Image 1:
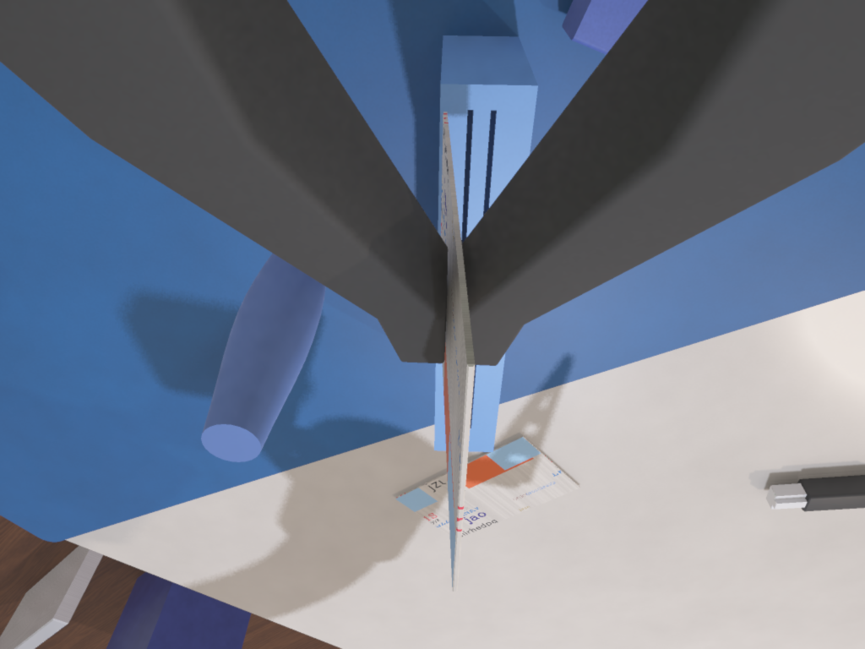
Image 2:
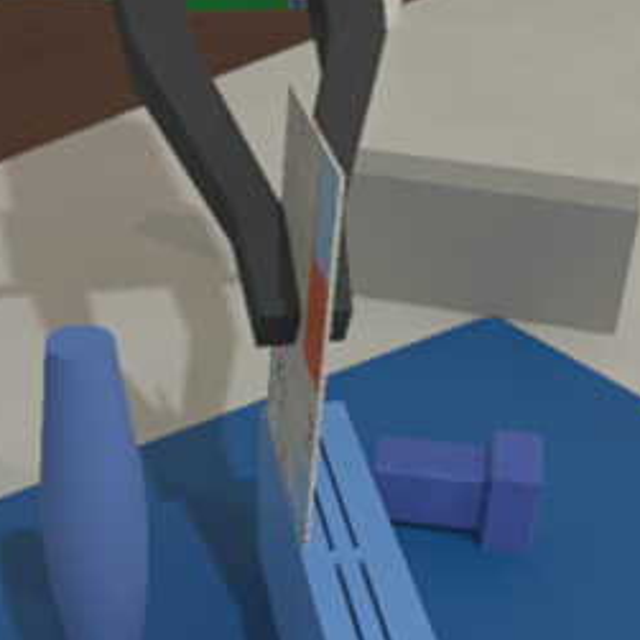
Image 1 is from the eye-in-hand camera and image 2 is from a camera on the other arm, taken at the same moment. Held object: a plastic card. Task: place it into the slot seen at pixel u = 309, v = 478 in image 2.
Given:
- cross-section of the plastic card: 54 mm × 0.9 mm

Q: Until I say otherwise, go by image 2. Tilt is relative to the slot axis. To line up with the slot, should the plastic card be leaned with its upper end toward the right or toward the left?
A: Its upper end should be leaned toward the left.
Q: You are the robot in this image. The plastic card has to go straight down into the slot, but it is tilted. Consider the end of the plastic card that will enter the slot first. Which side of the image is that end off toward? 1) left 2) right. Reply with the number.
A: 1
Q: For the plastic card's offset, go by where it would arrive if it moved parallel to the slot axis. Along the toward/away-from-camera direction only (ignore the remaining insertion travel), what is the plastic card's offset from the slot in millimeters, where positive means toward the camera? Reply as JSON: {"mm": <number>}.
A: {"mm": 1.0}
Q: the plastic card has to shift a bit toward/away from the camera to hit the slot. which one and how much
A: away, 1.0 mm
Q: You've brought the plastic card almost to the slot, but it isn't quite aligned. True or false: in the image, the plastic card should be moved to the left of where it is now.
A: False
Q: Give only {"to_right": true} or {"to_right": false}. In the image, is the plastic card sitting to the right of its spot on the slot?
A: {"to_right": false}
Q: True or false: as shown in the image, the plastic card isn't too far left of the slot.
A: False
